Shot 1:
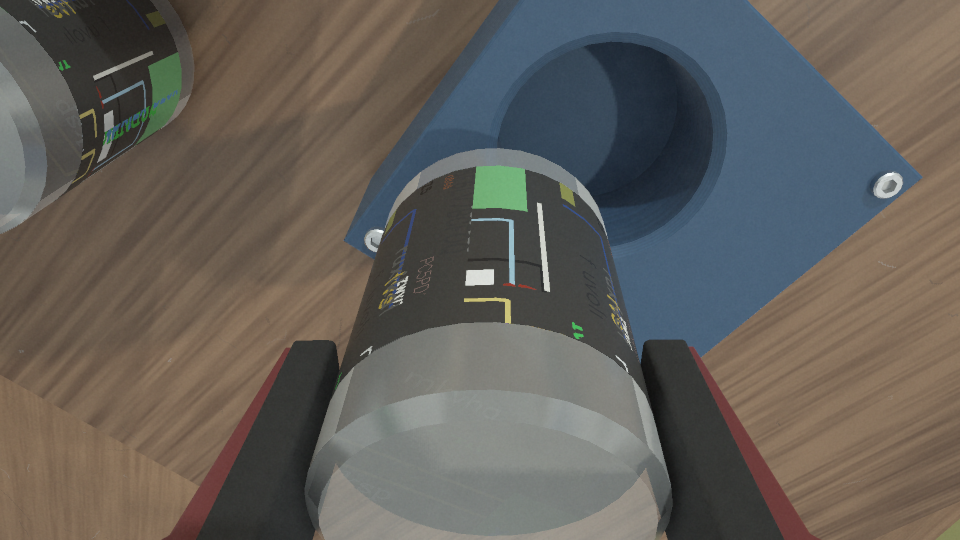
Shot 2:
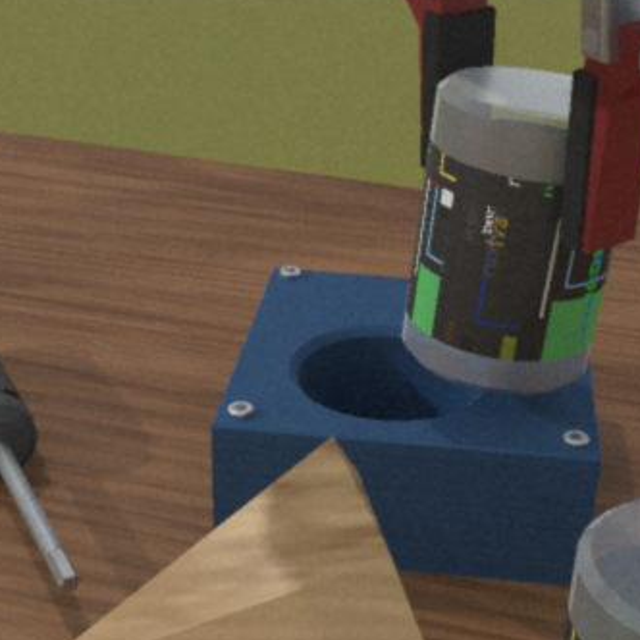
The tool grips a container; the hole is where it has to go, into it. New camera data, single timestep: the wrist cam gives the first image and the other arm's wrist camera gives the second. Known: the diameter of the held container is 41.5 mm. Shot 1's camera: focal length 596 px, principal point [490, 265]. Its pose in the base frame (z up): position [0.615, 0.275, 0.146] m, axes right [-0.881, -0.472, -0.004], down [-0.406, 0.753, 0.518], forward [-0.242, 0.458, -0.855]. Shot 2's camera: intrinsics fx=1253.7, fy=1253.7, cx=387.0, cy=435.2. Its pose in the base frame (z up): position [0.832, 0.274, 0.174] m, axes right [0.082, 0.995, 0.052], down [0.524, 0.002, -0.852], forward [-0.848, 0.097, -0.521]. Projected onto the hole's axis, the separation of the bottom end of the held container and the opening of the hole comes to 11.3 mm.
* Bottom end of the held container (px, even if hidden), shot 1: [495, 244]
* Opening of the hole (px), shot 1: [605, 158]
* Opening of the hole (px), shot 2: [388, 370]
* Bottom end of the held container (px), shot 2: [493, 353]
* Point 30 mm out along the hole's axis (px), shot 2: [395, 251]
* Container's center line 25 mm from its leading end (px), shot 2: [512, 248]
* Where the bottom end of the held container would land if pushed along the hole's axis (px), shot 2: [488, 397]
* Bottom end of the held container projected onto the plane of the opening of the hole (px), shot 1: [494, 217]
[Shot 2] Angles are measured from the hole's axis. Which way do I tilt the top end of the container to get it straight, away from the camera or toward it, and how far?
Toward the camera, 1.7 degrees
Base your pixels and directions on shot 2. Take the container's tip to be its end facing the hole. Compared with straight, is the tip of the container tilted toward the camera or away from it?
The tip is tilted 1.7° toward the camera.
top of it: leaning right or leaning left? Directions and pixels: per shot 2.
right
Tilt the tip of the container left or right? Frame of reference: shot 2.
Right
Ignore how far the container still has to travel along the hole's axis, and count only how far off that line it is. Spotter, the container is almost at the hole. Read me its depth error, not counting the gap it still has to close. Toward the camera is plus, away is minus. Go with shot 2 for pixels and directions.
+9.3 mm
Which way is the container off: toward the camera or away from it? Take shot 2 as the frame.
Toward the camera, 9.3 mm.
